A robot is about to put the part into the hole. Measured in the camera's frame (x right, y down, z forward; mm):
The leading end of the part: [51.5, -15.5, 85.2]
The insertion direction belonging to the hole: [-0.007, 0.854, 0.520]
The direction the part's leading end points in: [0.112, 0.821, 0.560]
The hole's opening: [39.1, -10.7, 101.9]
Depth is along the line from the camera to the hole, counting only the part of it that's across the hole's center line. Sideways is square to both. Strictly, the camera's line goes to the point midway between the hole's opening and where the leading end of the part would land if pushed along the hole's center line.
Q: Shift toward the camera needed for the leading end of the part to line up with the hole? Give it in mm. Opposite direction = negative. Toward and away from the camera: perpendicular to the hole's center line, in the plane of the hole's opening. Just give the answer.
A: -5
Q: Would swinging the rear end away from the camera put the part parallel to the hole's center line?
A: Yes
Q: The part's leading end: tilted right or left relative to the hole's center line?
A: Right
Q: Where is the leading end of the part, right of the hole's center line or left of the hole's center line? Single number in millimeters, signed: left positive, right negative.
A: -16
